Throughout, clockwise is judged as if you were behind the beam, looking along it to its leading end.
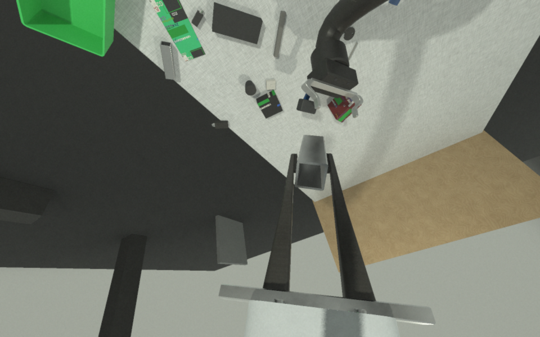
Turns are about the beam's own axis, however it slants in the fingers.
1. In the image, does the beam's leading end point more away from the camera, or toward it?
away

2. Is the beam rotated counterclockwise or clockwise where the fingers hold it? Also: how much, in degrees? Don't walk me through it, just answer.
6 degrees clockwise
